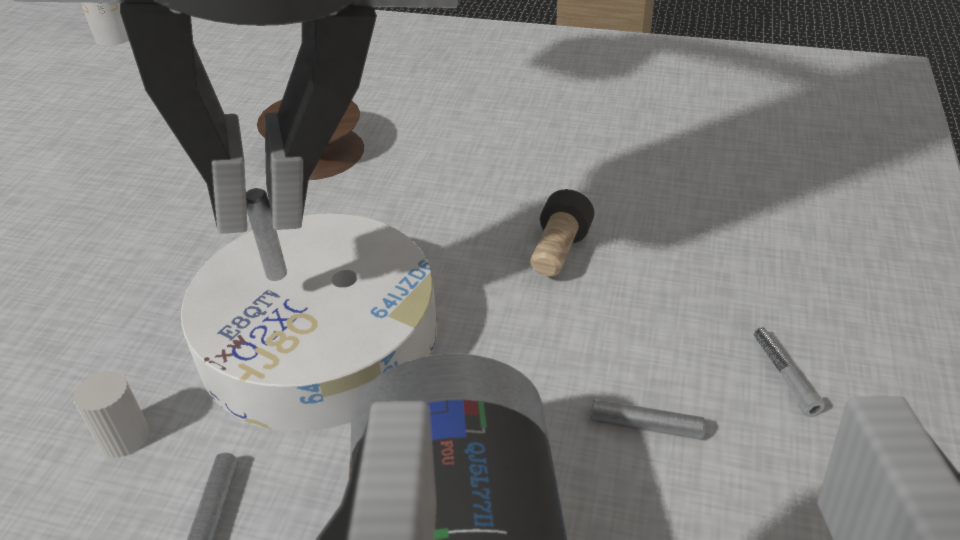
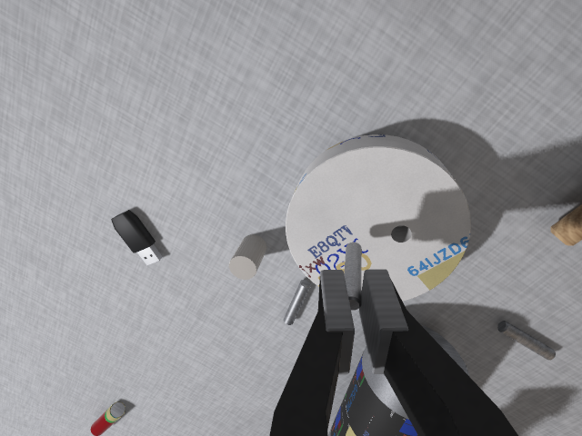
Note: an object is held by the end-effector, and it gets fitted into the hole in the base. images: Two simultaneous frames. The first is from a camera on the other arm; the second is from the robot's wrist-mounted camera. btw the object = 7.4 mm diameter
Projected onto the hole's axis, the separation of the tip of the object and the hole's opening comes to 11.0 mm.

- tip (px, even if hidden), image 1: (276, 274)
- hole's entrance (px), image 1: (344, 278)
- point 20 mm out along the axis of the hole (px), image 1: (336, 236)
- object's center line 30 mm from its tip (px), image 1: (259, 210)
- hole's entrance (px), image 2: (401, 234)
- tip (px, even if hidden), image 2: (353, 247)
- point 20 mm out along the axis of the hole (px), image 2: (406, 256)
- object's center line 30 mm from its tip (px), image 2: (352, 291)
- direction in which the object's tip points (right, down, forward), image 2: [0.18, -0.52, 0.84]
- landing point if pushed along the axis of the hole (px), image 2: (354, 236)
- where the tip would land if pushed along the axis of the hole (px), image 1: (282, 297)

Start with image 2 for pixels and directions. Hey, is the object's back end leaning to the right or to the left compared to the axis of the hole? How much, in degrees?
left, 1 degree

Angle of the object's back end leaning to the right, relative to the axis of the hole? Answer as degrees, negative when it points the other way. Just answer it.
-1

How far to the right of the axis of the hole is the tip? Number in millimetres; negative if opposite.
-22.7

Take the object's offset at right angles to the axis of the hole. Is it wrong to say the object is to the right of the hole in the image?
Yes

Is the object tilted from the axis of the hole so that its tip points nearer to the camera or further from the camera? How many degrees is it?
nearer, 5 degrees
